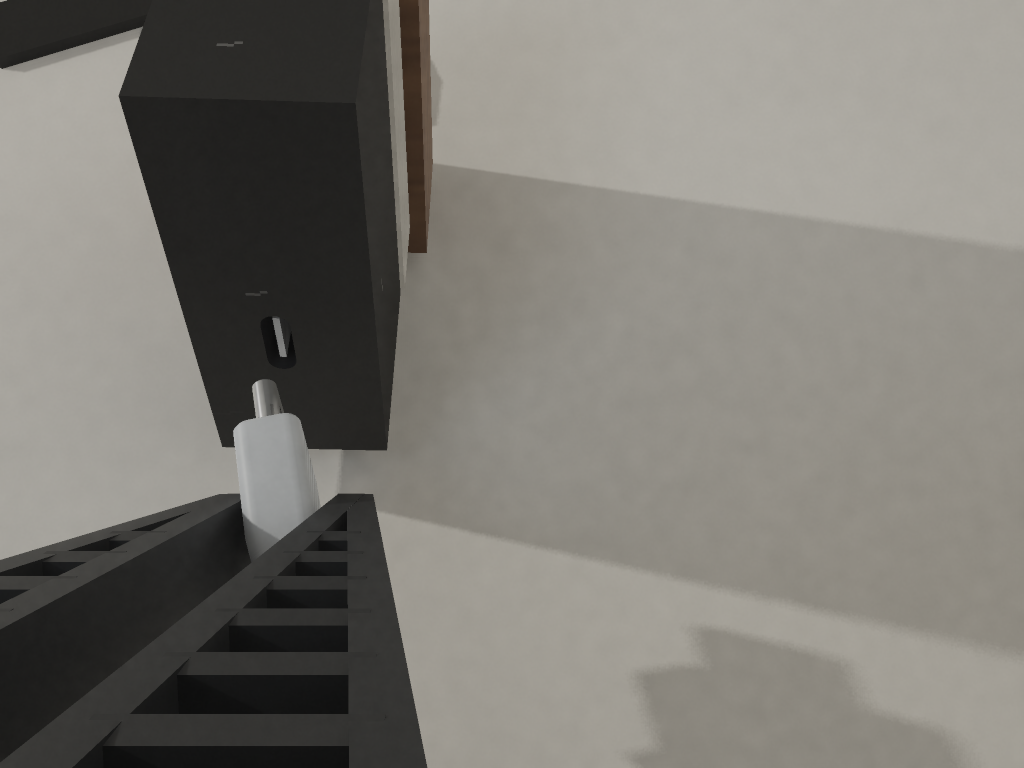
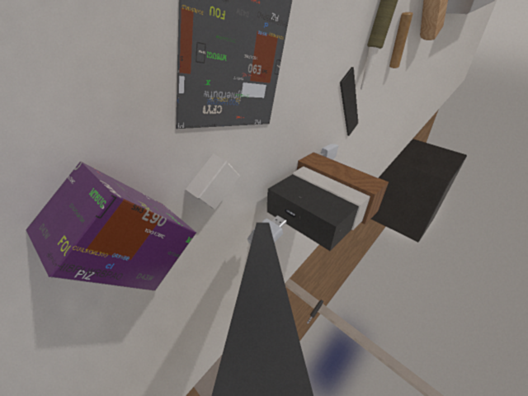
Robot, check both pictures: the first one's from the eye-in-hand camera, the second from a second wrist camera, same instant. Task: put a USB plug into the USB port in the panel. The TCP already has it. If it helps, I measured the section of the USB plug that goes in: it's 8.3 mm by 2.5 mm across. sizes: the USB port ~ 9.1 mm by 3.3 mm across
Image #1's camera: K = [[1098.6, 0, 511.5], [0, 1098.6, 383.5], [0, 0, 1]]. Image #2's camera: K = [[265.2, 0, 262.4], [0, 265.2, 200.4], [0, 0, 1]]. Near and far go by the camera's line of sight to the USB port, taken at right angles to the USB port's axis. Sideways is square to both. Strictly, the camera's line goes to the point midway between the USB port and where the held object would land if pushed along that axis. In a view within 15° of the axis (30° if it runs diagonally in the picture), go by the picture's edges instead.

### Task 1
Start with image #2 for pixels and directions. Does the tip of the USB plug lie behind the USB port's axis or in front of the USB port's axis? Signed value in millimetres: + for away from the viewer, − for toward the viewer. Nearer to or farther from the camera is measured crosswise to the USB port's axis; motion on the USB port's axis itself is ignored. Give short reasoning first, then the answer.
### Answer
Image #2: leading end at [281, 219], USB port at [289, 213]
Image #1: leading end at [268, 401], USB port at [278, 343]
Let g be the gap along the axis, d the offset away from image #2's camera, and s the offset downward in image #2
s ≈ 0.0 mm
In image #2 it looks 6.3 mm out along the axis: 0.78 g + 0.63 d = 6.3
In image #1 it looks 0.0 mm across the axis (right is positive): 0.93 d + 0.37 s = 0.0
Solving: g = 8.1 mm, d = 0.0 mm
Answer: 0.0
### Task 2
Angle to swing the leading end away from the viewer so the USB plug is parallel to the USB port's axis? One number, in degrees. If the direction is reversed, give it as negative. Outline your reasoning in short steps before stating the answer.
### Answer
If it were straight, the USB plug would be seen about 53° from end-on
It's seen about 65° from end-on
Its rear end leans 65 - 53 = 12° away from the viewer, so its leading end points toward the viewer
Answer: 12
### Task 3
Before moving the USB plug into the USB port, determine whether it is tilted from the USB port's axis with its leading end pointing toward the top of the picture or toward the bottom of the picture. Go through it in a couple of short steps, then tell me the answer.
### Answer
Leading end at [281, 219]
10 mm back along its center line: [271, 228]
If it were straight, that would be at [271, 226]
The difference has a component of 2.0 px toward the bottom of the picture
At about 1.6 px/mm, that's 2.0 / 1.6 = 1.2 mm
Its rear end leans asin(1.2 / 10) = 7° that way, so its leading end points toward the top of the picture
Answer: up
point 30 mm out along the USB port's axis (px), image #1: [237, 584]
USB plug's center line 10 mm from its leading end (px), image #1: [279, 478]
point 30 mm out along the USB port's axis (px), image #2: [258, 236]
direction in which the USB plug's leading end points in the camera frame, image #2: [0.69, -0.60, 0.42]
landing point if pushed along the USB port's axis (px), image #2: [289, 213]
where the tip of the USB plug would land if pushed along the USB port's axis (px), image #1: [278, 343]
